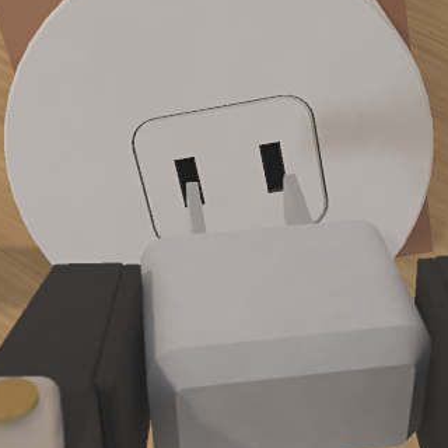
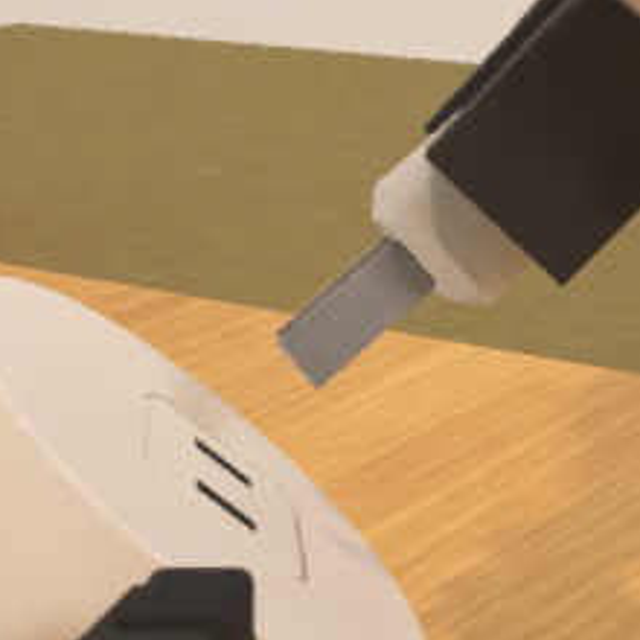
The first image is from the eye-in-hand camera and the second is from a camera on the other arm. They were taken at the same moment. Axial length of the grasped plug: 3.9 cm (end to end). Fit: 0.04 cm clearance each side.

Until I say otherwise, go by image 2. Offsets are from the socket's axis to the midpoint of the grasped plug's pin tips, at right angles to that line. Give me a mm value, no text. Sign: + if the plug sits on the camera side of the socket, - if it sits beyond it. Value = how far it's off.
-1.3
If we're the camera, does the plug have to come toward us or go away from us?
toward us
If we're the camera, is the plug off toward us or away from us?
away from us
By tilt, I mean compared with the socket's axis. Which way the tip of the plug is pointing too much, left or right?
It points too much to the left.
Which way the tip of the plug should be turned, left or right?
It should be turned to the right.
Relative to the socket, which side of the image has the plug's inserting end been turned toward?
Left
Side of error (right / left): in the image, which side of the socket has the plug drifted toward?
Left
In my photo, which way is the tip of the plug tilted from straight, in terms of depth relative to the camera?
Toward the camera
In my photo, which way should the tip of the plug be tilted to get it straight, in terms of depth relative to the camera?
Away from the camera
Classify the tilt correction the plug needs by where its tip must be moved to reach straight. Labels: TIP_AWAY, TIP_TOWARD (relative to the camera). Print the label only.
TIP_AWAY
